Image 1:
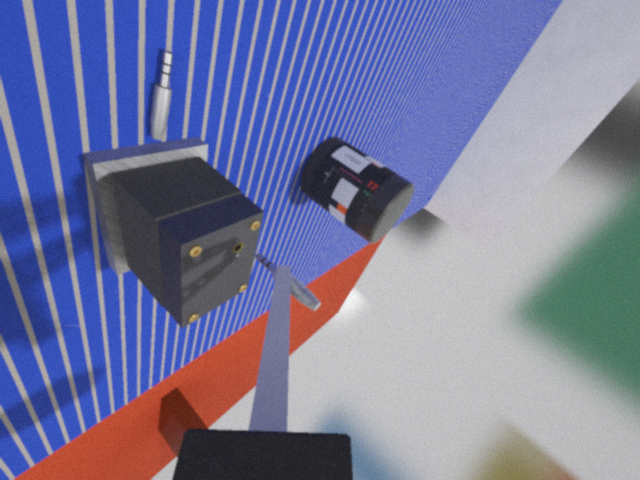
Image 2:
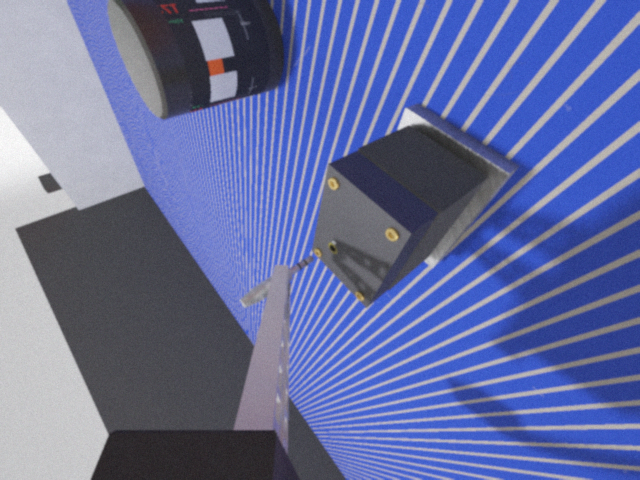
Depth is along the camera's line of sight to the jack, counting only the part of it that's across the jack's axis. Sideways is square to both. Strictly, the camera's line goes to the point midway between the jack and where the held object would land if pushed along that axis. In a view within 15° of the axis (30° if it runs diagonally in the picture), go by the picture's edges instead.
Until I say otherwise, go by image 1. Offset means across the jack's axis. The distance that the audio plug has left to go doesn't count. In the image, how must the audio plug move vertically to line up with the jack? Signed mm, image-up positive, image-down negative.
-3.6 mm
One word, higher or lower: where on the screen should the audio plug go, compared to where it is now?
lower
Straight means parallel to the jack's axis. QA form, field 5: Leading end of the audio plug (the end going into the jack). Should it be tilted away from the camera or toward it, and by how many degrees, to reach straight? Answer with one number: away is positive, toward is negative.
-1.6°
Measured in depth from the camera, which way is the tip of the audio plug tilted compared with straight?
Away from the camera
